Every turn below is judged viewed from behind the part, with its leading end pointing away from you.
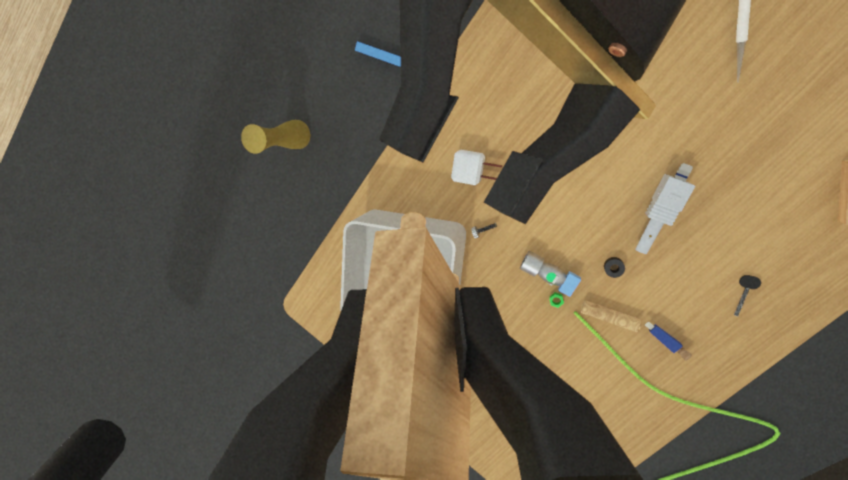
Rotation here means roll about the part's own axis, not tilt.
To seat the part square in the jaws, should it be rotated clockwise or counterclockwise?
clockwise
